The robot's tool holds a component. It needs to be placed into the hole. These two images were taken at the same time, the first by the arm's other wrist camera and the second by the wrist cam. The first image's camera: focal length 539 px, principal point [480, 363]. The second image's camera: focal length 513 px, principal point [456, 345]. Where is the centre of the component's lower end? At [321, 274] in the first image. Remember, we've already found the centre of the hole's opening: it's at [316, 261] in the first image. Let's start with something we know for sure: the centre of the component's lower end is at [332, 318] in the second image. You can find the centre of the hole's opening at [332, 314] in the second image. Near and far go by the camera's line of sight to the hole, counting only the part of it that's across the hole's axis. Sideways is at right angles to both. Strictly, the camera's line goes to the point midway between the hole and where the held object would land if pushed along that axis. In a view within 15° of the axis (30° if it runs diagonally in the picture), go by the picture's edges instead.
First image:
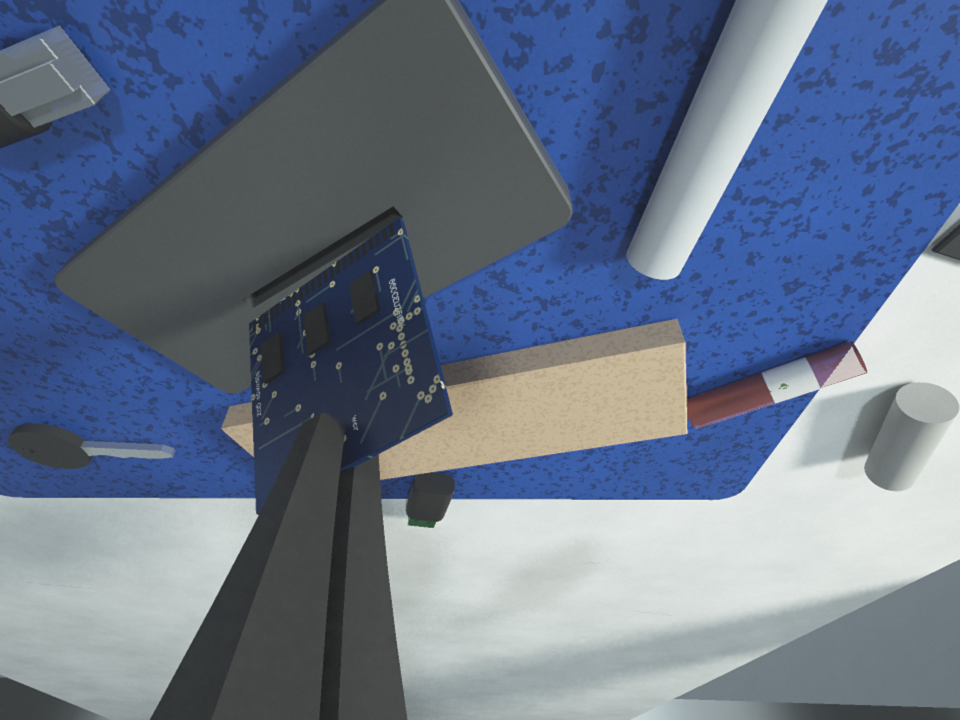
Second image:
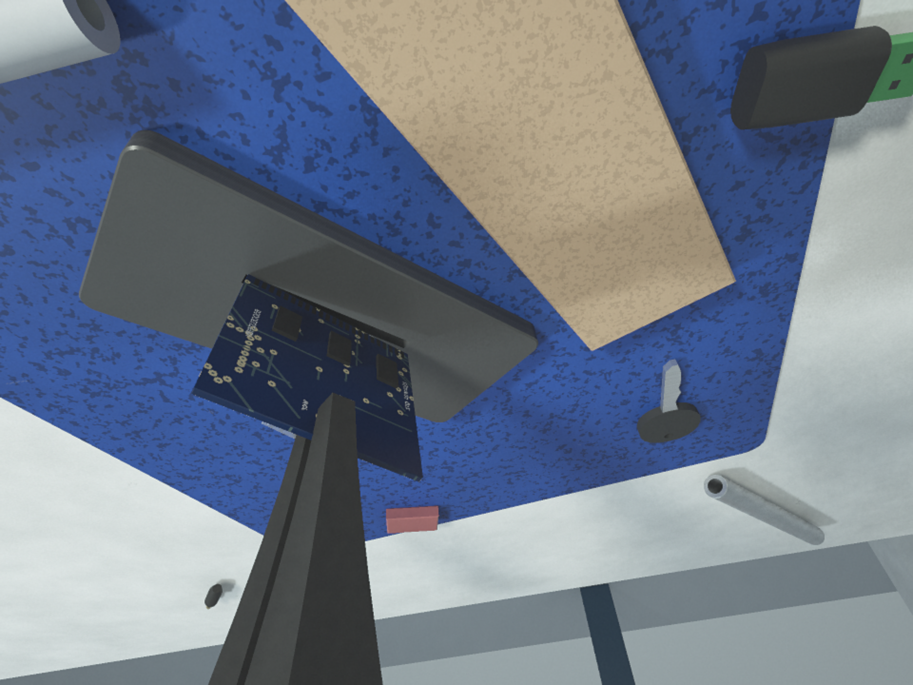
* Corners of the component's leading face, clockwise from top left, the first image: [250, 321], [397, 217], [402, 221], [255, 324]
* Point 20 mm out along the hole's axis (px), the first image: [297, 319]
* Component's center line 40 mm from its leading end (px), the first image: [341, 423]
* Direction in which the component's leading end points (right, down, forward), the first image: [-0.25, -0.82, 0.51]
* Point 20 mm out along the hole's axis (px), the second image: [327, 369]
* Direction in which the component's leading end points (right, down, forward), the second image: [-0.15, -0.52, 0.84]
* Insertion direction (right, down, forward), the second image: [-0.09, -0.75, 0.65]
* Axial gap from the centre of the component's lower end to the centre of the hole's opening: 3.4 mm
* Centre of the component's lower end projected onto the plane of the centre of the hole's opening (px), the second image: [333, 309]
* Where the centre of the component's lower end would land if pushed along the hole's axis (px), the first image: [324, 265]

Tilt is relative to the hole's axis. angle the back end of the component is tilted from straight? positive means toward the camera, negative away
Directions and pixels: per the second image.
+17°

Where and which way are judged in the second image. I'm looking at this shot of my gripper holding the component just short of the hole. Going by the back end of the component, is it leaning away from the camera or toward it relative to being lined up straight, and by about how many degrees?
Toward the camera, 17°

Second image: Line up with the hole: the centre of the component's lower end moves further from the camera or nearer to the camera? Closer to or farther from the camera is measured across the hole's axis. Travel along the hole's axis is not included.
Further

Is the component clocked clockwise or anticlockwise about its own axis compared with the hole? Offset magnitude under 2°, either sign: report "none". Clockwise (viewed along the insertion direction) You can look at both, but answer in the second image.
none
